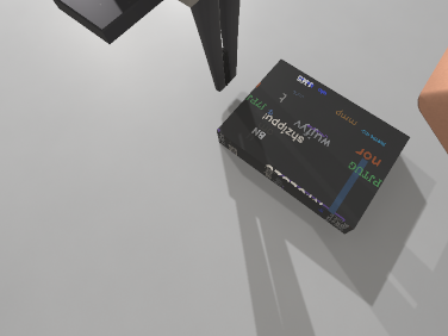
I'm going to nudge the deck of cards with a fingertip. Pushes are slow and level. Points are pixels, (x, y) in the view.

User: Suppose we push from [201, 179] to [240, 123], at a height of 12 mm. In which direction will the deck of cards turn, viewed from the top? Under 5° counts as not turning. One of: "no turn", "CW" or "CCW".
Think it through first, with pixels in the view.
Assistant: In the view, it goes mostly up.
The center of mass is at [310, 140].
The push's line passes left of the center of mass.
Pushing up, left of the center of mass, turns it clockwise.
Answer: CW
